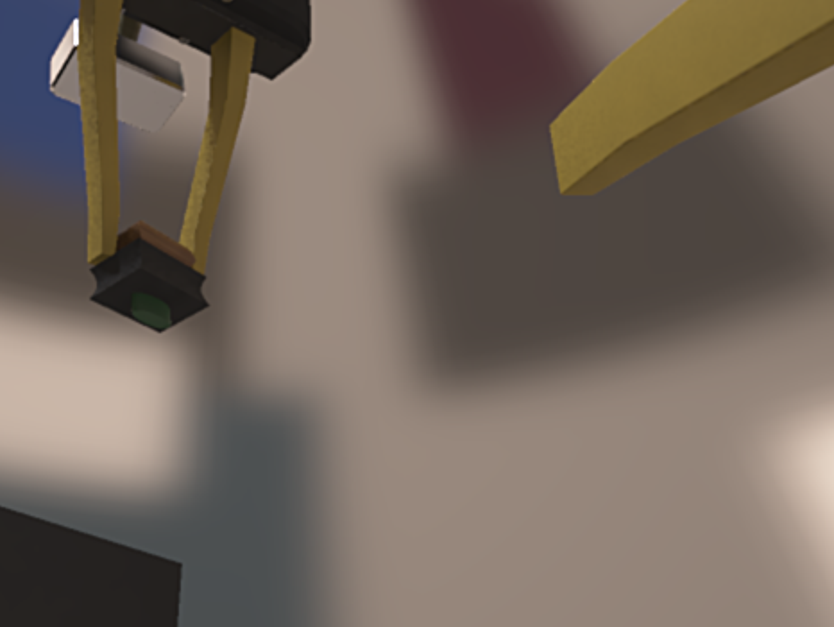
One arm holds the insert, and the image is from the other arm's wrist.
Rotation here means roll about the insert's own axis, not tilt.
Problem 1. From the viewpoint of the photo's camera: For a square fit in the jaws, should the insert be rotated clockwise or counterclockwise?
Counterclockwise
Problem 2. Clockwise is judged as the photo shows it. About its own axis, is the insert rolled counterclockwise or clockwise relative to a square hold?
Clockwise
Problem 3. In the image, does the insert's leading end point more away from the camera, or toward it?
Toward
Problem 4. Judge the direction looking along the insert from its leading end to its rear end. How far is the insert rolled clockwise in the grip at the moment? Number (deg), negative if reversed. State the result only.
16
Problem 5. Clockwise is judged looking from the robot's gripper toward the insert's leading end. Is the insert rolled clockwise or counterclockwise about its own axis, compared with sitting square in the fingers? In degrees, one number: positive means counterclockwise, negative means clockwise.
16
